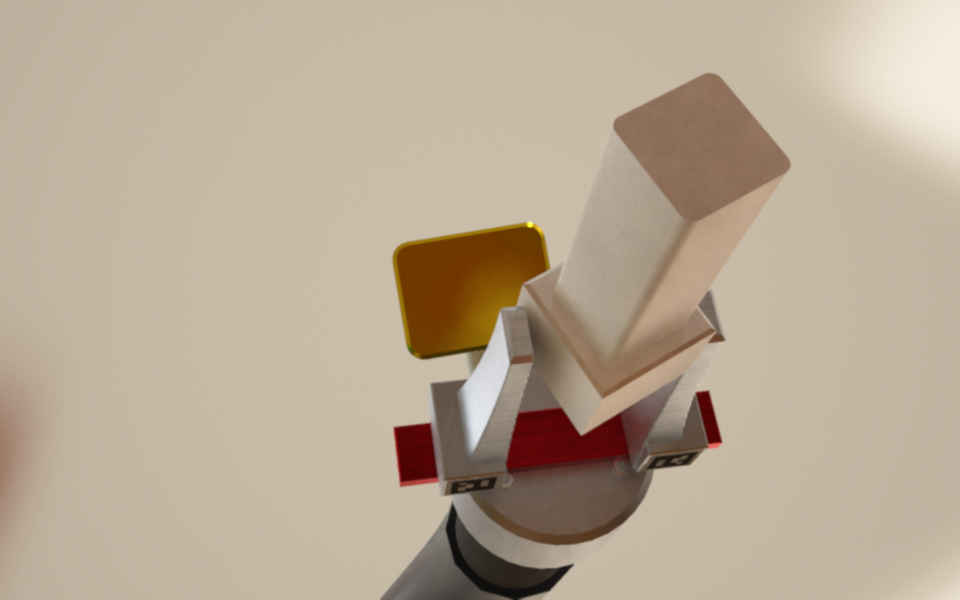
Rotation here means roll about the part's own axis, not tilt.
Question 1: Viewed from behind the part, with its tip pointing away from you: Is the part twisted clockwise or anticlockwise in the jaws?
Clockwise

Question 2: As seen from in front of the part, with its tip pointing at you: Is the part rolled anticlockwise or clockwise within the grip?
Anticlockwise

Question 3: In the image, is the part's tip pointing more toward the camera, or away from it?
Toward
